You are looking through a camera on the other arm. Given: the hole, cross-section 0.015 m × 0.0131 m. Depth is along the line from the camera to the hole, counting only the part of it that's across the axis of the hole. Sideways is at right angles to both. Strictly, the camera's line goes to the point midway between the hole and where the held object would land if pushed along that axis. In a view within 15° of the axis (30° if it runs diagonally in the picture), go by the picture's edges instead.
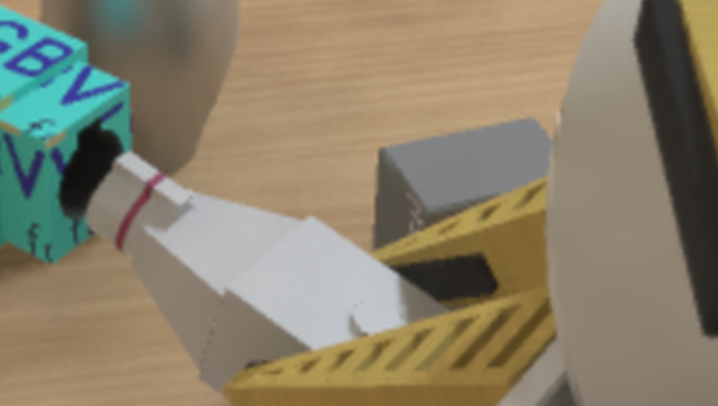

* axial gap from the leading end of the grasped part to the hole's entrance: 4.1 mm
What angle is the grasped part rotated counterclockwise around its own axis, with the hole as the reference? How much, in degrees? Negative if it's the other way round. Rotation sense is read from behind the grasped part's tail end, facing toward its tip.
-2
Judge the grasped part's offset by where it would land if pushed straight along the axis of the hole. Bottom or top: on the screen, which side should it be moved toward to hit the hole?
top
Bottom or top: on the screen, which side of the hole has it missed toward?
bottom
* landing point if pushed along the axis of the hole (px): (89, 182)
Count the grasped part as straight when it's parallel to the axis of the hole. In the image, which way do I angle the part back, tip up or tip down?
Tip down
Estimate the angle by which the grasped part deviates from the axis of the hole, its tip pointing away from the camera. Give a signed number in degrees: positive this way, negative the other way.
-11
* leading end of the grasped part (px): (111, 193)
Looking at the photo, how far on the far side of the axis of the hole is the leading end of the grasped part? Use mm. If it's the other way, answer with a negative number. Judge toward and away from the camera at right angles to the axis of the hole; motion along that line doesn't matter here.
0.7
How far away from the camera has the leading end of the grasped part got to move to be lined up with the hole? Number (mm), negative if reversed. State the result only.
-0.7
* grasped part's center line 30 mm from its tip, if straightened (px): (278, 276)
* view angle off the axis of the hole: 57 degrees
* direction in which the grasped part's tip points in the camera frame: [-0.78, -0.50, 0.39]
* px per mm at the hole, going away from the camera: 3.7
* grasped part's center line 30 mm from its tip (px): (275, 310)
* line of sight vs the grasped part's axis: 69 degrees
